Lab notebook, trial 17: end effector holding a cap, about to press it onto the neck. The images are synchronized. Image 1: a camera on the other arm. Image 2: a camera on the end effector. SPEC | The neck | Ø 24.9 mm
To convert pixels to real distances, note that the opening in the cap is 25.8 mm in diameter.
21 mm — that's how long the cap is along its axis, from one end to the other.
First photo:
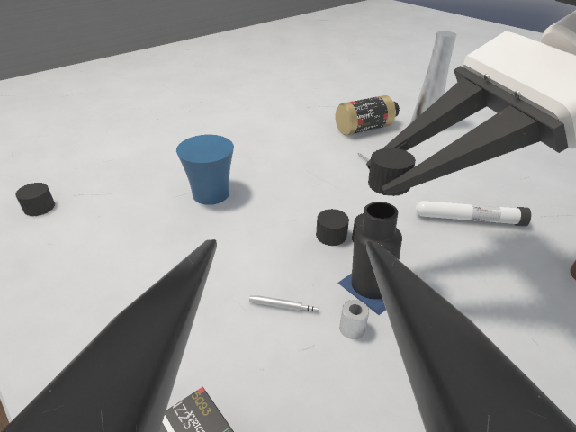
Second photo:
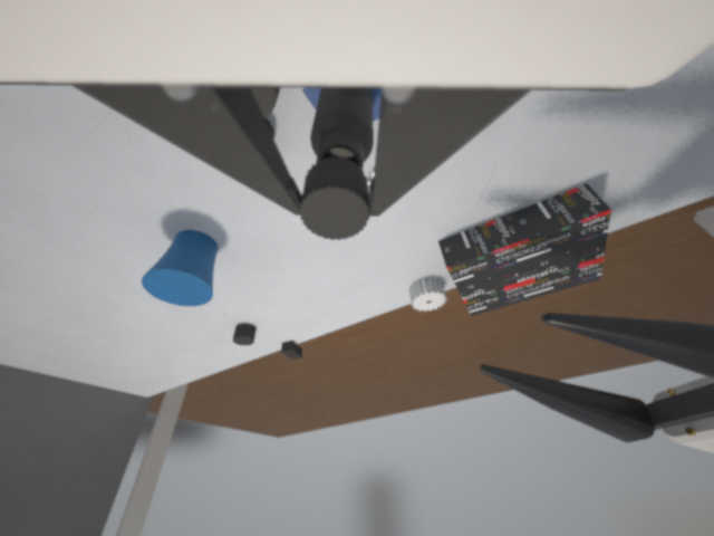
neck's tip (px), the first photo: (380, 210)
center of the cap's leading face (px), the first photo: (389, 184)
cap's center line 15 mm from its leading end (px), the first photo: (392, 165)
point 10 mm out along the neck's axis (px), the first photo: (382, 199)
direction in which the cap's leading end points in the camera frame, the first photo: [0.02, 0.79, 0.62]
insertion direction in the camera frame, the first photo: [0.04, 0.80, 0.59]
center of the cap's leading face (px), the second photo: (336, 185)
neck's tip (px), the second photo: (339, 166)
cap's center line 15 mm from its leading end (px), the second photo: (335, 207)
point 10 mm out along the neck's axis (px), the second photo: (338, 178)
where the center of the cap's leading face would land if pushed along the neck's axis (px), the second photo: (339, 159)
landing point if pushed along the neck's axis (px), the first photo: (386, 209)
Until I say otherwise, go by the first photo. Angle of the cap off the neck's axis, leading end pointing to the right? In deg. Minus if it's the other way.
-2
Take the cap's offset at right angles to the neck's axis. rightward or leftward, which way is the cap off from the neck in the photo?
rightward
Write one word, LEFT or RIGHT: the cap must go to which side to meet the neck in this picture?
LEFT
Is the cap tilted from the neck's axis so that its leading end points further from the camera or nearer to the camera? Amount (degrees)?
1 degree further
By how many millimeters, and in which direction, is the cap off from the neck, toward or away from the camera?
1.7 mm away from the camera
